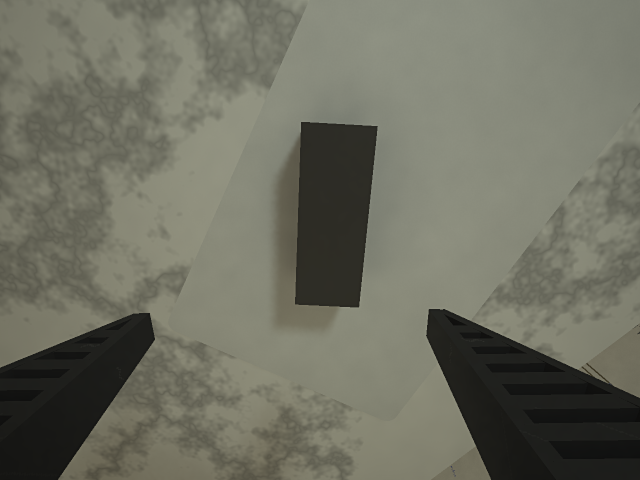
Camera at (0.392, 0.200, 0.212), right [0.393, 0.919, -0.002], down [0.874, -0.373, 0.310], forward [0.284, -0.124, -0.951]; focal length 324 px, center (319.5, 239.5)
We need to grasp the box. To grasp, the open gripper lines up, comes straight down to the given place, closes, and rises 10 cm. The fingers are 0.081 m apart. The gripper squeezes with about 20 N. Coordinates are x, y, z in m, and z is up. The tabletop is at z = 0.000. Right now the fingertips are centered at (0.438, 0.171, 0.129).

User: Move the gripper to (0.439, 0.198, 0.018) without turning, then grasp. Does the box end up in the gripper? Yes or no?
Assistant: Yes

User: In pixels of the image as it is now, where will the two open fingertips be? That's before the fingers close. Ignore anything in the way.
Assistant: (281, 210) and (413, 208)

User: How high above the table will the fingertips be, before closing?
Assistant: 0.018 m
